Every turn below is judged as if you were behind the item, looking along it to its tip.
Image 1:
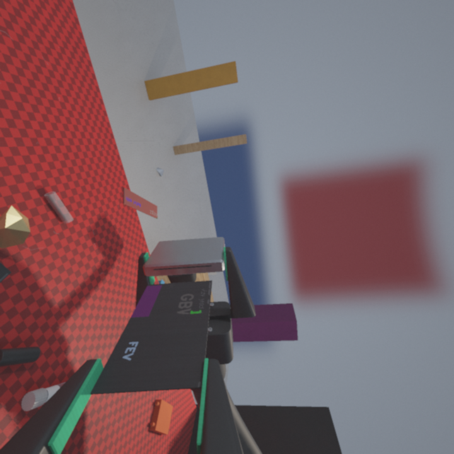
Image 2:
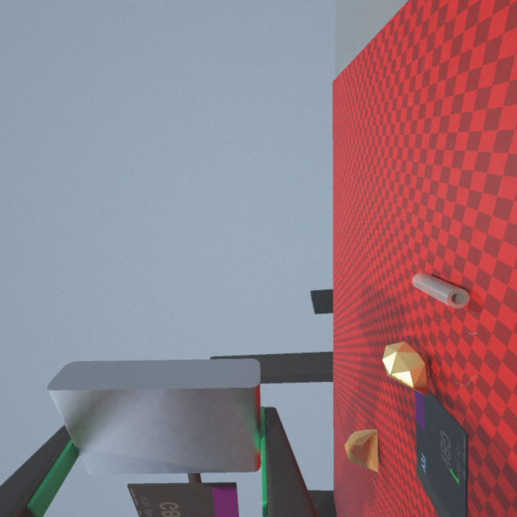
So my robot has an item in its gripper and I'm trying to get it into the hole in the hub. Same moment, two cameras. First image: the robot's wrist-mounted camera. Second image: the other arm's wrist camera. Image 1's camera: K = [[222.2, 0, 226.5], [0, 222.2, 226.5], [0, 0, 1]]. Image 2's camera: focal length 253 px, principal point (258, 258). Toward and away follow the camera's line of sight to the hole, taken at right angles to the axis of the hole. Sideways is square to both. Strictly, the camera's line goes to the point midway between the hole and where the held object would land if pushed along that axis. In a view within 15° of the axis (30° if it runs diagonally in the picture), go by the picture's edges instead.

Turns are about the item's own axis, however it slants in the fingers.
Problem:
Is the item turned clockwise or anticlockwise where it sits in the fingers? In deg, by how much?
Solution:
anticlockwise, 4.5°
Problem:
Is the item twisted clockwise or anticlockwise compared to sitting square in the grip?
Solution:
anticlockwise
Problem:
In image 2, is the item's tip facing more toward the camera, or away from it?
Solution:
toward
